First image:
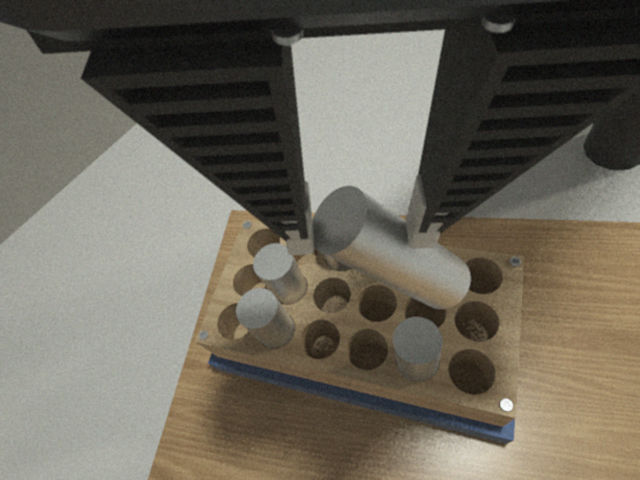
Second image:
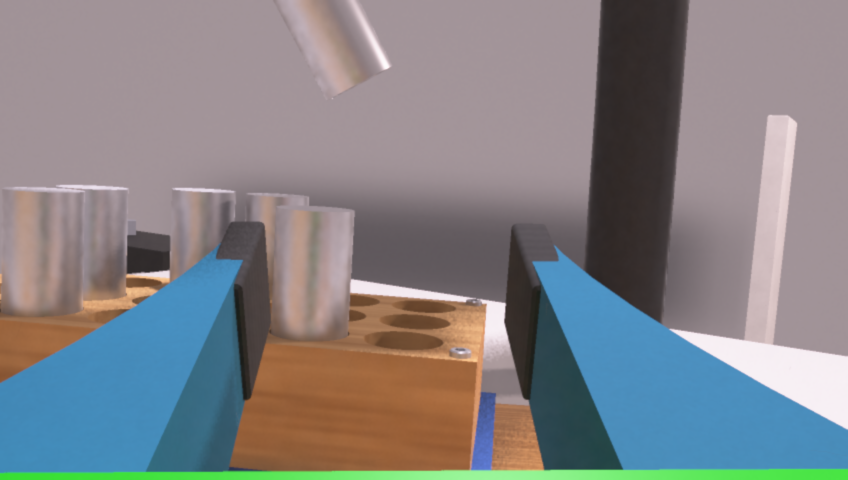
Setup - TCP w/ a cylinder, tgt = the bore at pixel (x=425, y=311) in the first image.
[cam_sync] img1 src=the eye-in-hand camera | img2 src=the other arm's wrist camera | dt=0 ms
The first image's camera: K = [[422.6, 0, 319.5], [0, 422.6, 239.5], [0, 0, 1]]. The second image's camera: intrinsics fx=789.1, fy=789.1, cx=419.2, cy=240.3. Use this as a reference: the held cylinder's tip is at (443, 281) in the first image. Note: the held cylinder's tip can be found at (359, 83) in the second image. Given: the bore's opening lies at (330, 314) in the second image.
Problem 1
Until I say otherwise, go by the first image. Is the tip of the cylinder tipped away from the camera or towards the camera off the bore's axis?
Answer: Away
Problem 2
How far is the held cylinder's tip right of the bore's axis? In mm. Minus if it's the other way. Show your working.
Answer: Tip at (443, 281), bore at (425, 311)
Gap along the axis ≈ 84.7 mm
Pushed straight in, it lands at (436, 336)
Its miss has a component of 13.4 px right
Scale that way ≈ 1.62 px/mm
Offset = 13.4 / 1.62 = 8.3 mm
So: 8.3
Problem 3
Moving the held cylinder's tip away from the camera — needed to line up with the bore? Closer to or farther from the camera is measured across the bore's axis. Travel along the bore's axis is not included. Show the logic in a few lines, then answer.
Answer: The first image: tip at (443, 281), bore at (425, 311)
The second image: tip at (359, 83), bore at (330, 314)
Let g be the gap along the axis, d the offset away from the first image's camera, and s the offset to the right in the first image
s ≈ 8.3 mm
In the first image it looks 14.2 mm out along the axis: 0.35 g + 0.94 d - 0.04 s = 14.2
In the second image it looks 79.7 mm out along the axis: 0.98 g + 0.2 d - 0.03 s = 79.7
Solving: g = 84.9 mm, d = -16.1 mm
So: Yes
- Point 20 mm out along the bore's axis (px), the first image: (425, 300)
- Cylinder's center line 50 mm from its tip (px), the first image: (379, 243)
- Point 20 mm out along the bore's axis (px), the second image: (333, 261)
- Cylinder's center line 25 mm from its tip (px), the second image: (324, 16)
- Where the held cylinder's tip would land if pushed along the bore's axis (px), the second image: (346, 324)
